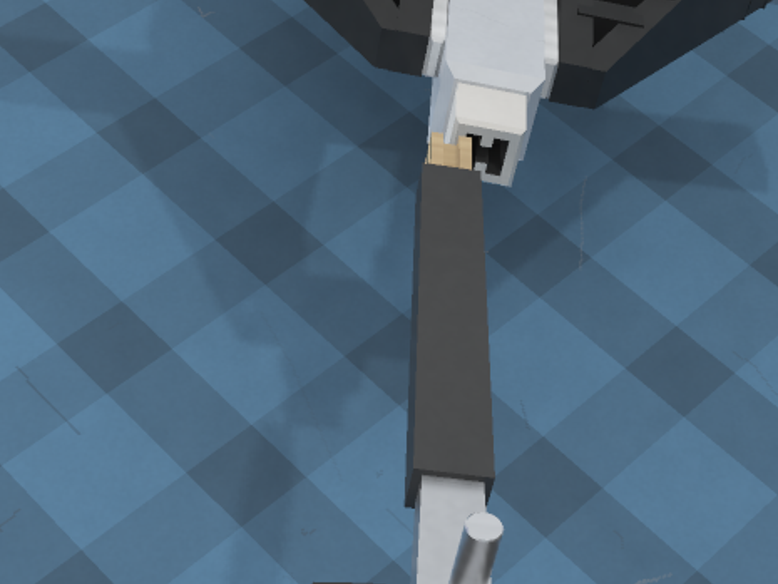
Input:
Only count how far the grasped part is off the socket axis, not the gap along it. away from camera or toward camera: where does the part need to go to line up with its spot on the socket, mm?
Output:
away from camera, 2.0 mm

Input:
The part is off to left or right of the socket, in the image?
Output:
Left

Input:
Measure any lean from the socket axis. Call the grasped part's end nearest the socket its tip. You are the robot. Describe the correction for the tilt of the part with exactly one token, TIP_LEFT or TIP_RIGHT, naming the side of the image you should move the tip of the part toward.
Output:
TIP_RIGHT

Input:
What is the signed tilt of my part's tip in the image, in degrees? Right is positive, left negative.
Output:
-2.3°
